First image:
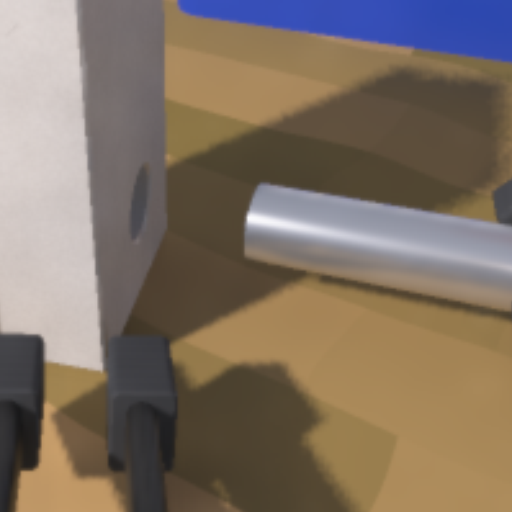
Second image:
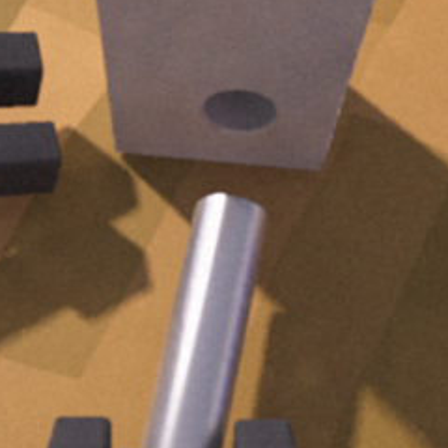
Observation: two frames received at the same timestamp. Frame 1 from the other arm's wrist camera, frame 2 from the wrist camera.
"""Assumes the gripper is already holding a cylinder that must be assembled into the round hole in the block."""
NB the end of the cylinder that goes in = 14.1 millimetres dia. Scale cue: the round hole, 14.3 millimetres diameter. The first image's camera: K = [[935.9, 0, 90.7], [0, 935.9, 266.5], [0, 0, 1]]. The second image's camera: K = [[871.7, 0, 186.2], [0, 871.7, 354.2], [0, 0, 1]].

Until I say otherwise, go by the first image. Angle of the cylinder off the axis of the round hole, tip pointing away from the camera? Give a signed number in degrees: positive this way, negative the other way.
6

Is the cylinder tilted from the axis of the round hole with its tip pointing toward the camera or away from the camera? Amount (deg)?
Away, 6°

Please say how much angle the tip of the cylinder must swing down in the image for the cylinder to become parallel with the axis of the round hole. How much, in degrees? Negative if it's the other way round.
3

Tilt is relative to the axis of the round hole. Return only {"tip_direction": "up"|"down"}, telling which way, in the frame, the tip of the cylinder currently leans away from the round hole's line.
{"tip_direction": "up"}
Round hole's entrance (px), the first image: (141, 203)
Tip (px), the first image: (255, 221)
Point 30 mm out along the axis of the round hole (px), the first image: (302, 225)
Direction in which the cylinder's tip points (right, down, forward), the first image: [-0.91, -0.20, 0.37]
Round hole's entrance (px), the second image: (239, 113)
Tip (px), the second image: (231, 214)
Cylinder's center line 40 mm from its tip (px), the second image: (188, 415)
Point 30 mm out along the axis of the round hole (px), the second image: (227, 253)
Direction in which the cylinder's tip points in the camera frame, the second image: [0.20, -0.93, 0.31]
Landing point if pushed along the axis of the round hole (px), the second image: (240, 115)
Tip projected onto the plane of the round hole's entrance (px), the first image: (141, 206)

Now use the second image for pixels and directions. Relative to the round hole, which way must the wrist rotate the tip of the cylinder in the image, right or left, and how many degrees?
Left, 6 degrees

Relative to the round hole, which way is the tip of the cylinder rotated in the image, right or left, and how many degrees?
Right, 6 degrees
